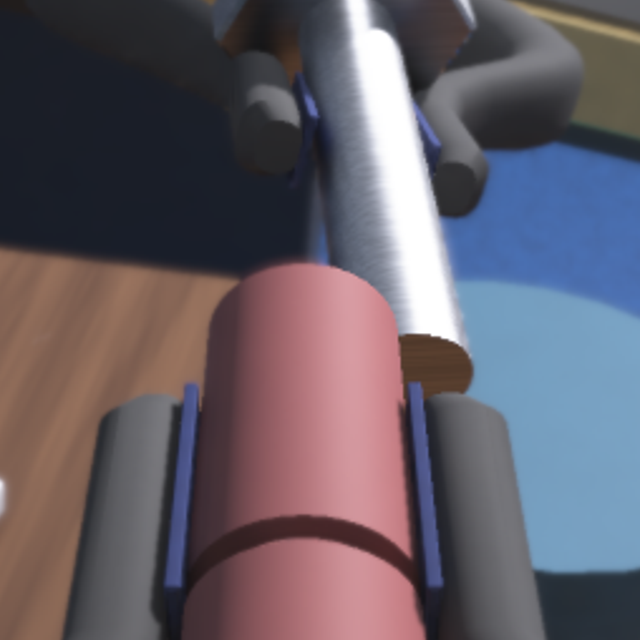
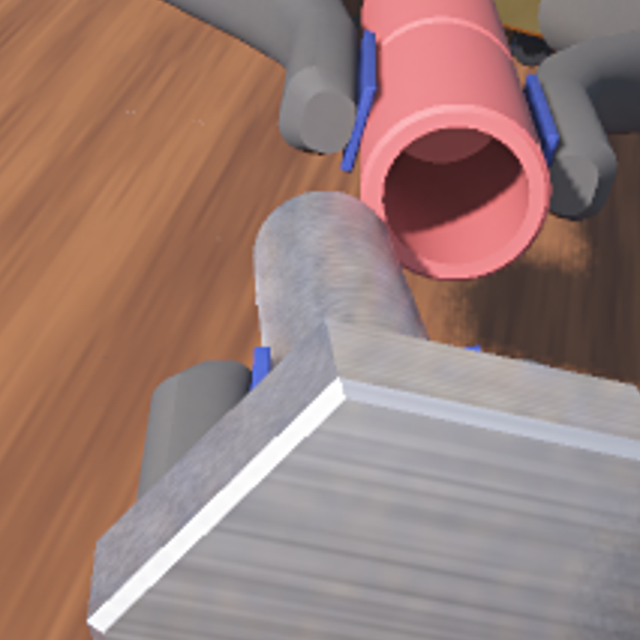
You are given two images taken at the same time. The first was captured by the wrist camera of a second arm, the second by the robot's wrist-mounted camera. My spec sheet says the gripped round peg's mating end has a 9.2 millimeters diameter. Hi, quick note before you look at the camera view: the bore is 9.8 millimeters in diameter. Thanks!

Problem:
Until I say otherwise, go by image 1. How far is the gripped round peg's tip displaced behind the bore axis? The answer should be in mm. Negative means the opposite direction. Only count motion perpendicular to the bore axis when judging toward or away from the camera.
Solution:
+6.2

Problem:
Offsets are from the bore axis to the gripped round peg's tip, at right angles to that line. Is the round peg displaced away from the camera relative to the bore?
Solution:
Yes

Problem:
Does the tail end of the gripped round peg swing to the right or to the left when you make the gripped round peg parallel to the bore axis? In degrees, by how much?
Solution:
Right, 4°

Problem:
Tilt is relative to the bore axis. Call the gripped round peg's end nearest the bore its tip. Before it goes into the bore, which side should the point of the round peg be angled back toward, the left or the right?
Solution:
It should be angled back toward the left.

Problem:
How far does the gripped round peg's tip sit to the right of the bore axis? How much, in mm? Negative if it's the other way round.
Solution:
+7.1

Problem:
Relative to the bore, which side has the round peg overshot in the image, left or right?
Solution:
Right

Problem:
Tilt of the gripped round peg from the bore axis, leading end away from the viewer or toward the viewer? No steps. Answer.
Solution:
Away

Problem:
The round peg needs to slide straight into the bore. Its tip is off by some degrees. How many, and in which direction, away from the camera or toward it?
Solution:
6 degrees, away from the camera.
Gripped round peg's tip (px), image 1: (409, 378)
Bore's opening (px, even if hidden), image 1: (302, 335)
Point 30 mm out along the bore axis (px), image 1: (302, 106)
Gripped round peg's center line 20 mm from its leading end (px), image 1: (376, 196)
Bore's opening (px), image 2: (455, 196)
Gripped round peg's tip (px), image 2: (323, 257)
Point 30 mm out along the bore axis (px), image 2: (488, 411)
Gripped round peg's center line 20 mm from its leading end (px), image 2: (351, 372)
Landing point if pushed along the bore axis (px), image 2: (323, 246)
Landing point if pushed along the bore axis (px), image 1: (411, 398)

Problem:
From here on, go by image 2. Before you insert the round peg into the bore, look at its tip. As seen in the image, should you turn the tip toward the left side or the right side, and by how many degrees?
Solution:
The right side, 6 degrees

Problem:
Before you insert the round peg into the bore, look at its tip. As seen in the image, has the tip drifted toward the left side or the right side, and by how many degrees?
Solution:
The left side, 6 degrees

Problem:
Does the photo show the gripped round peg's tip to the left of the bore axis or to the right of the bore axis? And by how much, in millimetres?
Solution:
Left, 8.9 mm

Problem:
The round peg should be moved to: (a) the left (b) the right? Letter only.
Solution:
b
